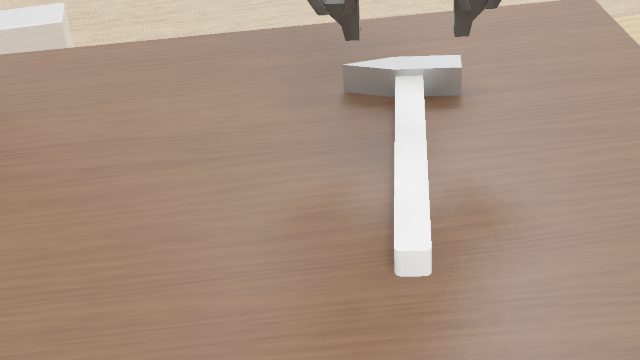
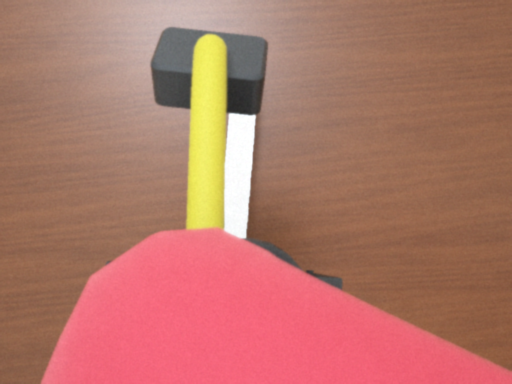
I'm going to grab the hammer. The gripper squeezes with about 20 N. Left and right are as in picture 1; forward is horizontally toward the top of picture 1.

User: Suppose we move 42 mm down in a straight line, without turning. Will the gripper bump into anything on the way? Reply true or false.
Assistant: false
